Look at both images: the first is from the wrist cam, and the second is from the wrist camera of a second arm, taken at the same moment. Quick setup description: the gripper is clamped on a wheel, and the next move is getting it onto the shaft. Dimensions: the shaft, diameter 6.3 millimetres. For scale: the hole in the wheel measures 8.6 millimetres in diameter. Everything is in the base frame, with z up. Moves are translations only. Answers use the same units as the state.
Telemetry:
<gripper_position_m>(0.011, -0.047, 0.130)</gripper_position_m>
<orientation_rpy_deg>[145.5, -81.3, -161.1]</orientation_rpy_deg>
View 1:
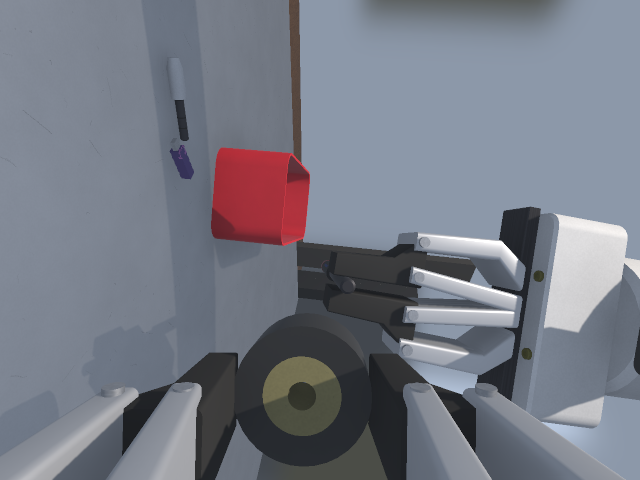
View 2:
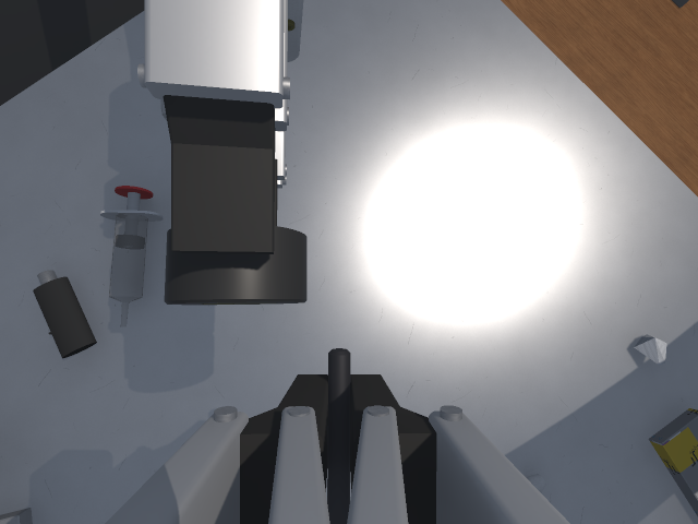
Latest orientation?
[145.5, -81.3, -161.1]
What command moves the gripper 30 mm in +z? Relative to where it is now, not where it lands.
(0.000, 0.000, 0.030)
